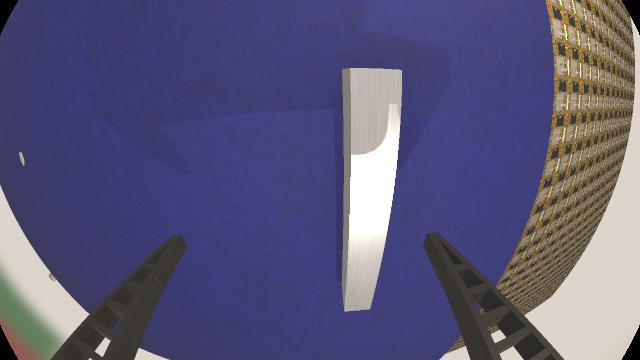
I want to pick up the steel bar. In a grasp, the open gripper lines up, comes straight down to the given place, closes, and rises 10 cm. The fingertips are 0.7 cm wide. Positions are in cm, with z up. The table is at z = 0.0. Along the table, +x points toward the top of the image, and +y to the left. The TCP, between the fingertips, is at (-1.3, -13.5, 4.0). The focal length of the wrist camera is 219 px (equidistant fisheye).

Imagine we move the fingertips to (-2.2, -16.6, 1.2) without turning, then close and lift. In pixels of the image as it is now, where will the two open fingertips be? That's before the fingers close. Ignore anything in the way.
(264, 221) and (448, 213)

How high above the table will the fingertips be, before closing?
1.2 cm

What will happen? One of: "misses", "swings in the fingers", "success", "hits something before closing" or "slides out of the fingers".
success

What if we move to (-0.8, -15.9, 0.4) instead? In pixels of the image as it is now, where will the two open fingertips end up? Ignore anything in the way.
(250, 191) and (438, 186)

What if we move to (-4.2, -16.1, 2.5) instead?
(255, 265) and (439, 255)

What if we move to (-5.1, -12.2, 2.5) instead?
(199, 267) and (374, 272)

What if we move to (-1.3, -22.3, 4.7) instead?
(390, 260) and (545, 228)

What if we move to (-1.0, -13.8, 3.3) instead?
(193, 226) and (426, 223)

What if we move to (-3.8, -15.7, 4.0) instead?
(240, 281) and (446, 270)
